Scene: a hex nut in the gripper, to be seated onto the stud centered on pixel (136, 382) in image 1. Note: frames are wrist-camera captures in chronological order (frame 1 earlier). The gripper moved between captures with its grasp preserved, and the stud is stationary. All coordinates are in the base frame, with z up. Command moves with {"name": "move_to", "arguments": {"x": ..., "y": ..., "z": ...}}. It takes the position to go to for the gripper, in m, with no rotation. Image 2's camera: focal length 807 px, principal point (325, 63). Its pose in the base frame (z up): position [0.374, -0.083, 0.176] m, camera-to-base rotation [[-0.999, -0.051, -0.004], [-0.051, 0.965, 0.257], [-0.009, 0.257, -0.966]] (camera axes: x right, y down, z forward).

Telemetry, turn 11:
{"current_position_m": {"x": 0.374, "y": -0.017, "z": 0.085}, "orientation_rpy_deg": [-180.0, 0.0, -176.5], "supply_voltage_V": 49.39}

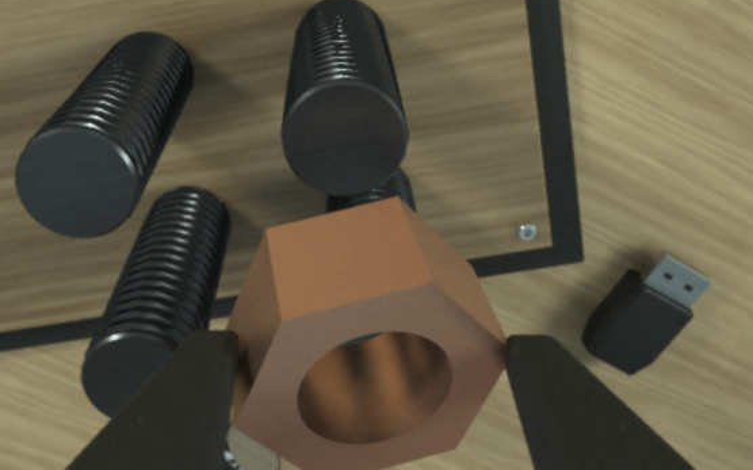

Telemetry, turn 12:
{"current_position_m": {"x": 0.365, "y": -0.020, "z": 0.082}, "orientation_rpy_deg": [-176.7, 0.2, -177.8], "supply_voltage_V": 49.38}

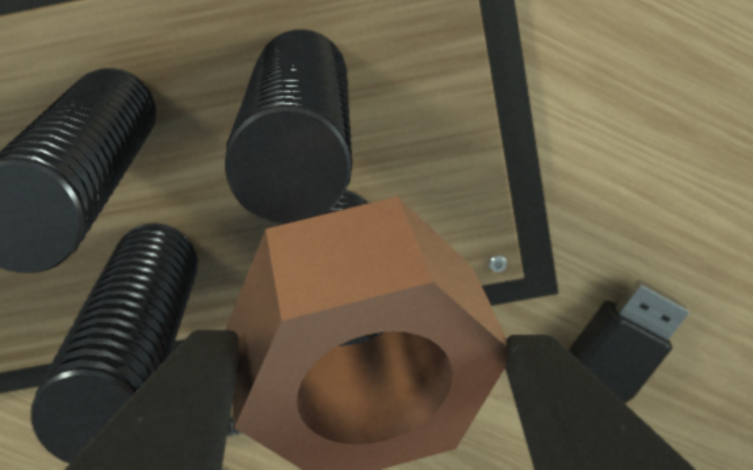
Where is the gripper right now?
{"x": 0.365, "y": -0.020, "z": 0.082}
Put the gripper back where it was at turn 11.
{"name": "move_to", "arguments": {"x": 0.374, "y": -0.017, "z": 0.085}}
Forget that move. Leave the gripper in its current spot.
{"name": "move_to", "arguments": {"x": 0.365, "y": -0.020, "z": 0.082}}
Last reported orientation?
[-176.7, 0.2, -177.8]
